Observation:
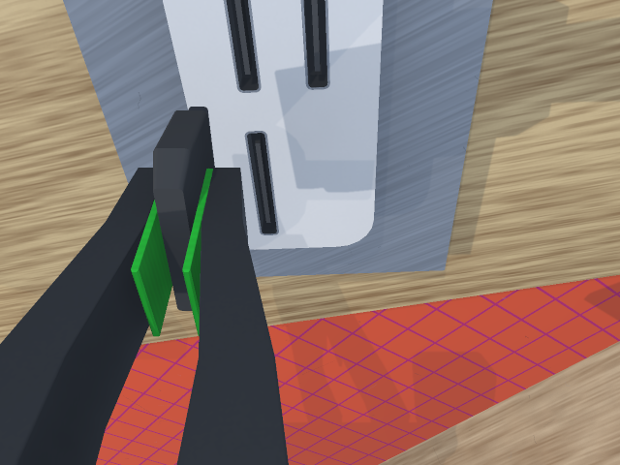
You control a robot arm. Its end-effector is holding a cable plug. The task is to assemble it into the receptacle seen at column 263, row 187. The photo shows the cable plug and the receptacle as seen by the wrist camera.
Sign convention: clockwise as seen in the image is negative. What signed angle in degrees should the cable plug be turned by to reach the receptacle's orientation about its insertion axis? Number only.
3

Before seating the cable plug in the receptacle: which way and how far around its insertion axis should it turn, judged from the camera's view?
counterclockwise 3°

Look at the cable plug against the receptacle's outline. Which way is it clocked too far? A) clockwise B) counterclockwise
A

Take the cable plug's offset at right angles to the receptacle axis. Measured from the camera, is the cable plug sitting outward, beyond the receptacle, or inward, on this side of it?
Inward

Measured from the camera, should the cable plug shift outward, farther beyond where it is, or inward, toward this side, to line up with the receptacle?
Outward

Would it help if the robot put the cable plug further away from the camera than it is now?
Yes

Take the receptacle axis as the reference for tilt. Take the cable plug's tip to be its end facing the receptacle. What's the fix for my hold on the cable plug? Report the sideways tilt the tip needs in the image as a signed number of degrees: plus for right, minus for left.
-3°

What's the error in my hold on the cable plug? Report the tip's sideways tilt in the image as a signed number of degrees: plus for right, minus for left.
3°

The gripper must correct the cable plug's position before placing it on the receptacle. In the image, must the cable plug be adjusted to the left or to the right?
To the right

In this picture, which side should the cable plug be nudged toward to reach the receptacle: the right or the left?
It should be nudged toward the right.

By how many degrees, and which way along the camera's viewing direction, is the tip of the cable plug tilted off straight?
6° away from the camera

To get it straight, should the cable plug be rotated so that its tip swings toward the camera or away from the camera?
Toward the camera

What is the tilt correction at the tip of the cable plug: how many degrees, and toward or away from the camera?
6° toward the camera
